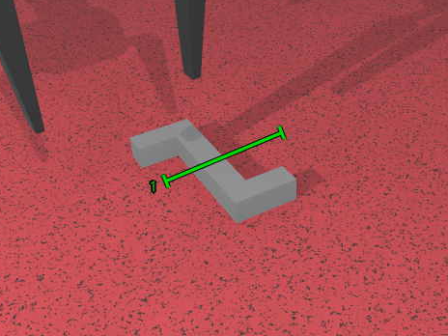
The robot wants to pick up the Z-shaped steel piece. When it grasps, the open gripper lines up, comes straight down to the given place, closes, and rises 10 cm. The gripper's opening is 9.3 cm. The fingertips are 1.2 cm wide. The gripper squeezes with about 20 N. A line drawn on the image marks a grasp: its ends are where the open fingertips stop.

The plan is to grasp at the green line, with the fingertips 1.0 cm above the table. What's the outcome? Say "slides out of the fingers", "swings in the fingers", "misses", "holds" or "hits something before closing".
holds
